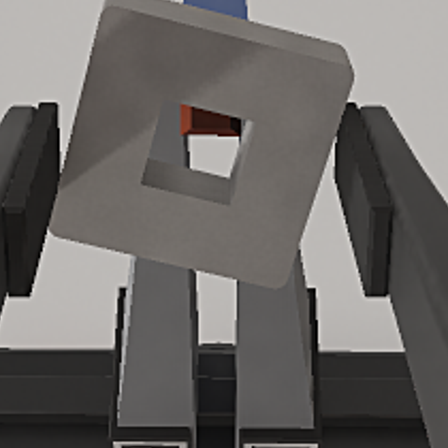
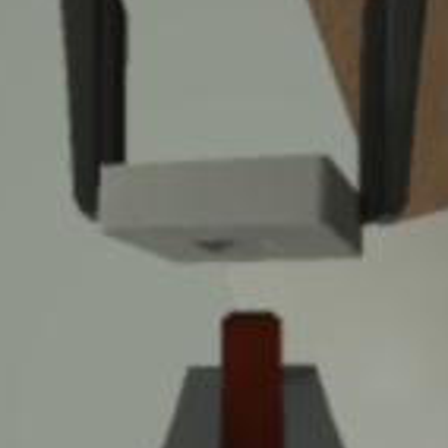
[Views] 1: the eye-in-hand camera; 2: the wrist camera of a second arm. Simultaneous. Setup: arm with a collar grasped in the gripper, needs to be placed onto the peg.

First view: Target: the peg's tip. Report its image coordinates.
[210, 109]
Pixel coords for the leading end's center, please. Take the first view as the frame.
[197, 127]
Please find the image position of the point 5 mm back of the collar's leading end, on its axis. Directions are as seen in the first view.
[197, 141]
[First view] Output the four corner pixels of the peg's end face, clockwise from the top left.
[190, 90], [230, 90], [230, 128], [190, 128]
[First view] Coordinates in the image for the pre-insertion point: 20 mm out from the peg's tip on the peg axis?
[208, 151]
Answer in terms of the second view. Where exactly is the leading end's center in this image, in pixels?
[240, 246]
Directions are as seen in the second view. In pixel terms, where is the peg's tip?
[251, 314]
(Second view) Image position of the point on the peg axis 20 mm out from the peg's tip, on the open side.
[250, 180]
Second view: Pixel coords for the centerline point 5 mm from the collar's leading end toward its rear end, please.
[240, 212]
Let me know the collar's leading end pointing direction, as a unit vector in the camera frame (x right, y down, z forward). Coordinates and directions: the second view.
[-0.01, 1.00, 0.03]
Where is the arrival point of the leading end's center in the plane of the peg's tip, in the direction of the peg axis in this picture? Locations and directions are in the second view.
[240, 314]
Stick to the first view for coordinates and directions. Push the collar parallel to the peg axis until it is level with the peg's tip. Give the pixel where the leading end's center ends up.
[199, 107]
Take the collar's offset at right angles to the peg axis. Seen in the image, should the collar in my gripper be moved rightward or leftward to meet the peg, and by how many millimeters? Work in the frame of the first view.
Rightward, 2 mm
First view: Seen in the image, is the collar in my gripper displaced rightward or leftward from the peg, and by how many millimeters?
Leftward, 2 mm
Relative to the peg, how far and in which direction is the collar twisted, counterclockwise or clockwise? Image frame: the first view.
It's twisted 15° clockwise.
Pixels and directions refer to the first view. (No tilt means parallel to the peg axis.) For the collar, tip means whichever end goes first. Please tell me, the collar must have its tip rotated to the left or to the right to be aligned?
To the right.
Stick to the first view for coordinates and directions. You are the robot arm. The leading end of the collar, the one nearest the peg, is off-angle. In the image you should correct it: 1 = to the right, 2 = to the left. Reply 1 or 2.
1
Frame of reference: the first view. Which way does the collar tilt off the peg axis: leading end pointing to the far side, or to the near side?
near side
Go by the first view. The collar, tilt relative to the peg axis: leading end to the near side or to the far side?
near side
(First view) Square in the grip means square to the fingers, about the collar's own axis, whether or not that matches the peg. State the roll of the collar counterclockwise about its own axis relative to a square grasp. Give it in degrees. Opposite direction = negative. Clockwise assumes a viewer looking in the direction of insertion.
-15
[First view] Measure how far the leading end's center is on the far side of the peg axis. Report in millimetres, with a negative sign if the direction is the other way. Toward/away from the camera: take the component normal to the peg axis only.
0
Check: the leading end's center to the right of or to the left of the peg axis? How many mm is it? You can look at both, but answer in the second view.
2 mm left
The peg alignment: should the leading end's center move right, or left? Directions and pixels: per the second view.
right
